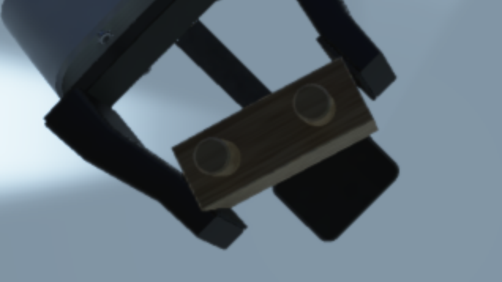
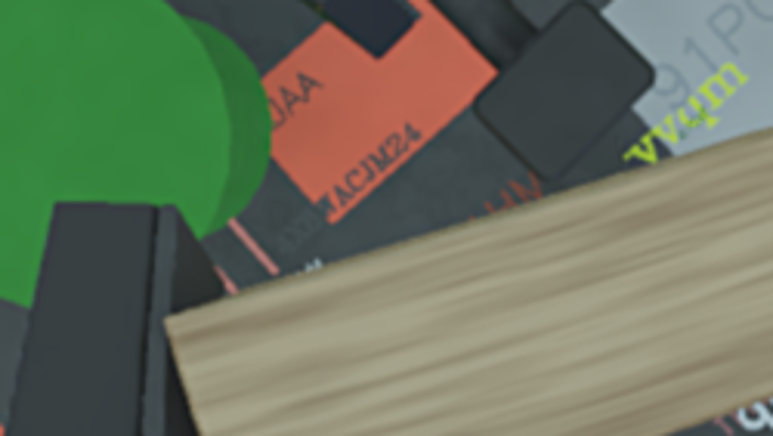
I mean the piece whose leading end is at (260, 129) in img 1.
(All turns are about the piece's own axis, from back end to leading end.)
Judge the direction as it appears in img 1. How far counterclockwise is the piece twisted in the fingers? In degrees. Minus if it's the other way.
-18

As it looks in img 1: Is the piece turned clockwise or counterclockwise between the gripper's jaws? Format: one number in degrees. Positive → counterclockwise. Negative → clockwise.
-18
